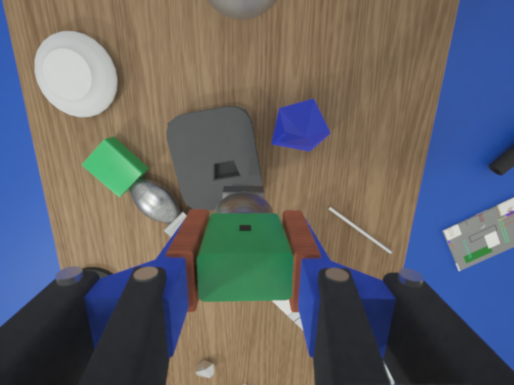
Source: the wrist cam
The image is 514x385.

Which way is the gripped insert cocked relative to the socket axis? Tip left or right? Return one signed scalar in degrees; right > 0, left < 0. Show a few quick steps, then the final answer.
Tip at (243, 190)
50 mm back along its center line: (244, 225)
If it were straight, that would be at (237, 231)
The difference has a component of 7.0 px right
At about 2.75 px/mm, that's 7.0 / 2.75 = 2.5 mm
Its tail end leans asin(2.5 / 50) = 3° that way, so its tip points left
Answer: -3

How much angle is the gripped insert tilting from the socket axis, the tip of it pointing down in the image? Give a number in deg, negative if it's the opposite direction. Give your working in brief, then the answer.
Tip at (243, 190)
50 mm back along its center line: (244, 225)
If it were straight, that would be at (237, 231)
The difference has a component of 5.9 px up in the image
At about 2.5 px/mm, that's 5.9 / 2.5 = 2.4 mm
Its tail end leans asin(2.4 / 50) = 3° that way, so its tip points down in the image
Answer: +3

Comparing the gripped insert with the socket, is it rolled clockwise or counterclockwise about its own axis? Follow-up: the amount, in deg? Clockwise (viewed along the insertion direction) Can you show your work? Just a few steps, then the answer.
Across its tip, its midline runs from (230, 190) to (255, 190)
Matched to the socket, that would run from (230, 192) to (255, 187)
So it's rolled about 11° clockwise
Answer: clockwise, 11°

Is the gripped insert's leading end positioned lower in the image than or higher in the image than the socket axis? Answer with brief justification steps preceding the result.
Tip at (243, 190), socket at (225, 170)
Gap along the axis ≈ 29.6 mm
Pushed straight in, it lands at (245, 175)
Its miss has a component of 5.6 px down in the image
Scale that way ≈ 1.55 px/mm
Offset = 5.6 / 1.55 = 3.6 mm
Answer: lower

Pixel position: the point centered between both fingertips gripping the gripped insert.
(245, 233)

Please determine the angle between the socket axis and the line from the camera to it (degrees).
15°

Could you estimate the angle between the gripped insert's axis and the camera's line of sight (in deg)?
15°

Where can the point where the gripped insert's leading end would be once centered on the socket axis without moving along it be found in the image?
(219, 183)
